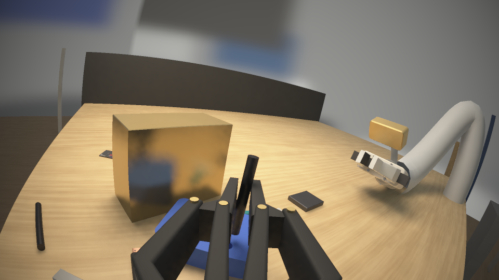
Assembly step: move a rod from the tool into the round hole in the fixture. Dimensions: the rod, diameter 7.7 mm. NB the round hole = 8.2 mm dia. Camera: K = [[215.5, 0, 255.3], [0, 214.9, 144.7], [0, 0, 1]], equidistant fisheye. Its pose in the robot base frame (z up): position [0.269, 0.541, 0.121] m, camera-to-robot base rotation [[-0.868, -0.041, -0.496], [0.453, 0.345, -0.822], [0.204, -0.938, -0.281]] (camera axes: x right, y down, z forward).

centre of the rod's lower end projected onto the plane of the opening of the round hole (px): [232, 240]
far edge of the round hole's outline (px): [228, 241]
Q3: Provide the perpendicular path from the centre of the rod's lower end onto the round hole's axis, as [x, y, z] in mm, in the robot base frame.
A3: [5.8, 3.8, 0.0]
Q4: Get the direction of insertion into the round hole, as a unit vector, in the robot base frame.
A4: [0.00, 0.00, -1.00]
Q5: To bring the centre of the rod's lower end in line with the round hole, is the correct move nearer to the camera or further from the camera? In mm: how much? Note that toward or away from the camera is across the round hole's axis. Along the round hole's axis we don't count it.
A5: 6.2 mm nearer
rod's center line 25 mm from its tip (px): [241, 204]
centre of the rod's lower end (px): [234, 232]
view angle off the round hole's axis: 46.1°
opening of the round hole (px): [227, 244]
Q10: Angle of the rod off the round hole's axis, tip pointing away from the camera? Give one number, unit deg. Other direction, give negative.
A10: -5.0
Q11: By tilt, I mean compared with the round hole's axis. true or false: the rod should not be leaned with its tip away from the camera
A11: false
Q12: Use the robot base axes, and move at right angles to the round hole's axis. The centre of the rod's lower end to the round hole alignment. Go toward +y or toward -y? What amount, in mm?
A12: 3.8 mm +y
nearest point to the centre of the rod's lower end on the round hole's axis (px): [229, 236]
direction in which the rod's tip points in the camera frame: [-0.24, 0.95, 0.20]
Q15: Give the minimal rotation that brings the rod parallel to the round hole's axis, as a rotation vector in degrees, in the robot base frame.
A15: [-3, 4, 0]
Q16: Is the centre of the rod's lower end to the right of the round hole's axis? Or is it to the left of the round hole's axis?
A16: right
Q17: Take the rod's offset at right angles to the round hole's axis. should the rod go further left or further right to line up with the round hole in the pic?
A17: further left
